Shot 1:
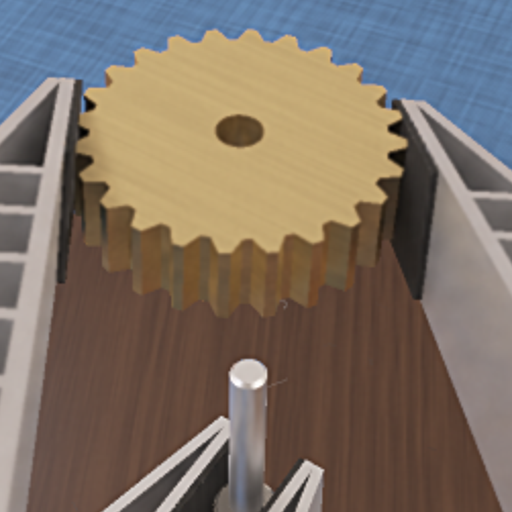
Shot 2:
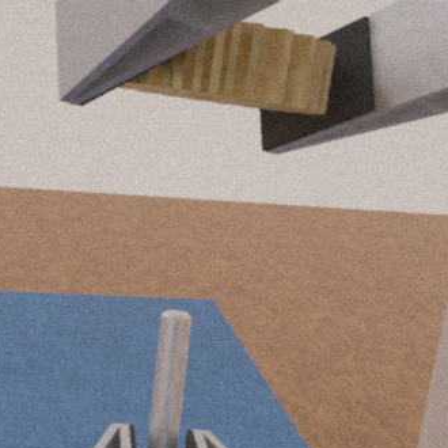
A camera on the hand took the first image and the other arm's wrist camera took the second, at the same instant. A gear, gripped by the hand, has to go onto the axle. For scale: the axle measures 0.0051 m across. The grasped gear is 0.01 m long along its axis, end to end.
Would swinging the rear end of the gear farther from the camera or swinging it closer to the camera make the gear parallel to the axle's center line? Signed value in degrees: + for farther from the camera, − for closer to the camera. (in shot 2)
0
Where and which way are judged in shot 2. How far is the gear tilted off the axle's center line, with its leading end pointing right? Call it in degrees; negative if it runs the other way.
-2
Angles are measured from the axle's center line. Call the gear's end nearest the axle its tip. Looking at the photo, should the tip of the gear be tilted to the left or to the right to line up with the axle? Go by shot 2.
To the right.
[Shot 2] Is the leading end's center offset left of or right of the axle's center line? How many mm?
0.4 mm right
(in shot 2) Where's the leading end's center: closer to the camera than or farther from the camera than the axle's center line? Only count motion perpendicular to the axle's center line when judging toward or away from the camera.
Closer
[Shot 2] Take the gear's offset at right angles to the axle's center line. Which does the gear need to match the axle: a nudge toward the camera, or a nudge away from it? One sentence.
It needs a nudge away from the camera.
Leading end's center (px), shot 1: (237, 193)
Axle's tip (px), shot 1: (248, 371)
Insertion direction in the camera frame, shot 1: [-0.02, 0.82, 0.58]
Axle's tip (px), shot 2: (176, 312)
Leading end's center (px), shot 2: (202, 97)
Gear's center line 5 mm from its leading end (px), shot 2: (207, 63)
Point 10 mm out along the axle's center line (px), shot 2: (183, 253)
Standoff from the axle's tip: 34.9 mm
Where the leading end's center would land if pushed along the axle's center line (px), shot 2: (178, 316)
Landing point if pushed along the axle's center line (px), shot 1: (234, 389)
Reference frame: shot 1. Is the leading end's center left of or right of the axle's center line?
Left
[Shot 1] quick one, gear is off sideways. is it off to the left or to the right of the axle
to the left
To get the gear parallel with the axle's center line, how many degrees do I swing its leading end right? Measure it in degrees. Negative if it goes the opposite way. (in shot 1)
+1
